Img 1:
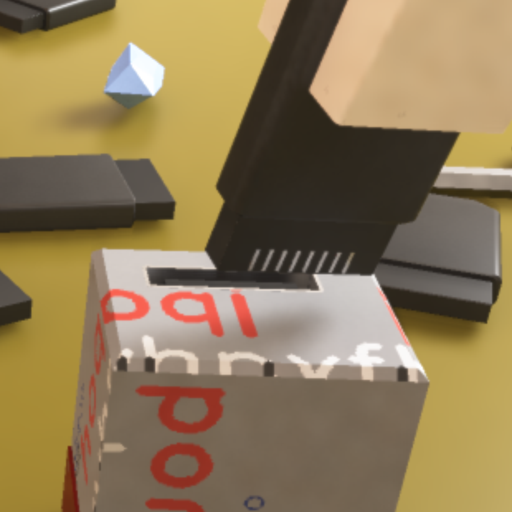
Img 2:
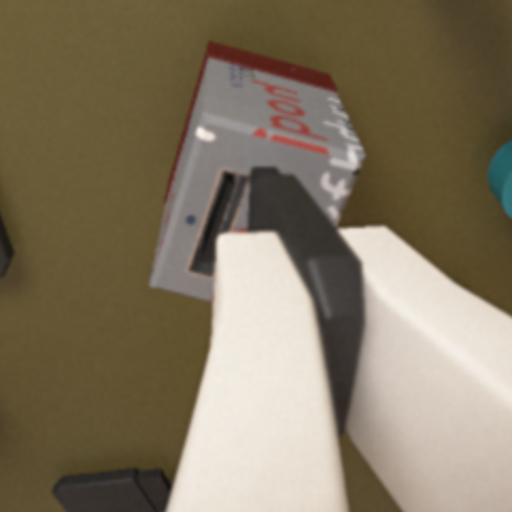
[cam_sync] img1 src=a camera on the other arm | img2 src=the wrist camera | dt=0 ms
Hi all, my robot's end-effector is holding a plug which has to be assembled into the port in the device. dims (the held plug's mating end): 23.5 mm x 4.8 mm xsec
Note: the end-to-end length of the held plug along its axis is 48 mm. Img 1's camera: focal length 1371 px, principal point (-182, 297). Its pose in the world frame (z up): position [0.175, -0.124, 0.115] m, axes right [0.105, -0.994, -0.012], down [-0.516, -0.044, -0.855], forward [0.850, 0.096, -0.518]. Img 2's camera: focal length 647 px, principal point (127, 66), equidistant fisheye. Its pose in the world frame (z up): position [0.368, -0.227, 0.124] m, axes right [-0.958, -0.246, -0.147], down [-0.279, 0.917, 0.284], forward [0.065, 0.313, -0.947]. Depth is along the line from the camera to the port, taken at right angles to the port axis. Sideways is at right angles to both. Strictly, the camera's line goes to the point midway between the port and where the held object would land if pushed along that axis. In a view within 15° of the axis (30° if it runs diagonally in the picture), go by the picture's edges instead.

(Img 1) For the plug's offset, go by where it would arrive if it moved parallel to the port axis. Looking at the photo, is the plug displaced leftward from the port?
No
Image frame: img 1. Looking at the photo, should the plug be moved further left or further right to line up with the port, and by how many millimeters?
Further left, 7 mm
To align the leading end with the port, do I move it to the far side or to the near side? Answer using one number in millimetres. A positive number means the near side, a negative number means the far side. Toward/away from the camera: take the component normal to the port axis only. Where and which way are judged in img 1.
-5
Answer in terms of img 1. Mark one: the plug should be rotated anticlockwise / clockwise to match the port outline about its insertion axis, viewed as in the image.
clockwise
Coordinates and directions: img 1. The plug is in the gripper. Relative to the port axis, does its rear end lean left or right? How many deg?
11.2° right
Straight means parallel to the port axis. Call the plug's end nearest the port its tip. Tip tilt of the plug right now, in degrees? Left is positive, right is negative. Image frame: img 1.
+11.2°
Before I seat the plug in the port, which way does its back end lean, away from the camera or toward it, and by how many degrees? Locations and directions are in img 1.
Toward the camera, by 3.5 degrees.
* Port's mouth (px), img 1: (231, 278)
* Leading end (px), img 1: (288, 263)
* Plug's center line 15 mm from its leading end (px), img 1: (329, 173)
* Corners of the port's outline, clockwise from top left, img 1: (145, 267), (312, 272), (320, 290), (149, 285)
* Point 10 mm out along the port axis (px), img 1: (241, 217)
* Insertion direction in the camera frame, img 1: [0.01, 0.86, 0.52]
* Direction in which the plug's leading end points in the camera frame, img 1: [-0.15, 0.78, 0.61]
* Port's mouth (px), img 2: (217, 226)
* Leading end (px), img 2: (259, 227)
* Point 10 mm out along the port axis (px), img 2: (216, 254)
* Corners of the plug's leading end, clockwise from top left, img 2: (250, 166), (276, 166), (267, 283), (242, 284)
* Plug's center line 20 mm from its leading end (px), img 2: (283, 276)
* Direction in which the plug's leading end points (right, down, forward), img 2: [0.00, -0.15, 0.99]
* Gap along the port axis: 6 mm
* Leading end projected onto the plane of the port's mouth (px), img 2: (258, 210)
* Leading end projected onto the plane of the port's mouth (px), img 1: (280, 303)
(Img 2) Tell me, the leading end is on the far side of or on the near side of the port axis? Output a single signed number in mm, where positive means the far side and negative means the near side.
-3
